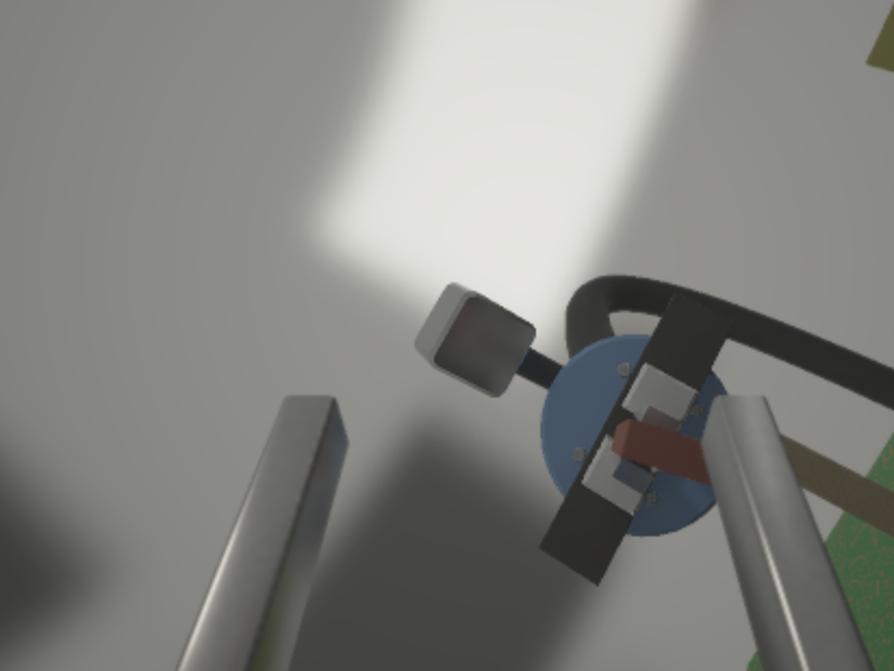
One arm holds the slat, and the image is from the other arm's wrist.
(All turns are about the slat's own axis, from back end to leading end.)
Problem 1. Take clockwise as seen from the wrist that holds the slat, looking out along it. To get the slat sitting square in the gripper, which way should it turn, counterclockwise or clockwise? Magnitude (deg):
Counterclockwise, 13.1°
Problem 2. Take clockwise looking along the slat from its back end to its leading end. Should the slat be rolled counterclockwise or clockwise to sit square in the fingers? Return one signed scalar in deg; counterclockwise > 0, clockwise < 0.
13.1
